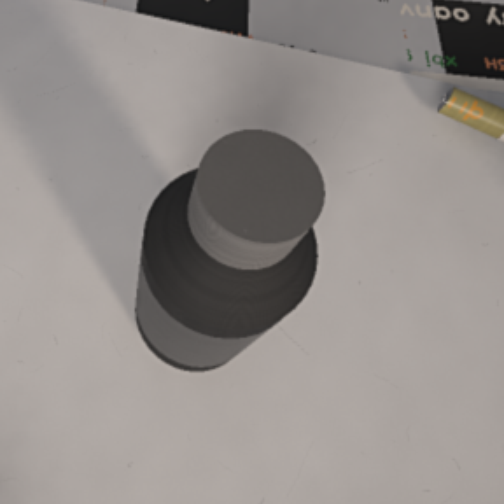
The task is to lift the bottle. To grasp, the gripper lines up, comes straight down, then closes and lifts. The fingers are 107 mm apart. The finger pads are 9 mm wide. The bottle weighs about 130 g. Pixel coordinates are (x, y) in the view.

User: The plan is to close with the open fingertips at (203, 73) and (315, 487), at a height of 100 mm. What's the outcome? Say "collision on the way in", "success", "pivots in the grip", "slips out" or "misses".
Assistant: success
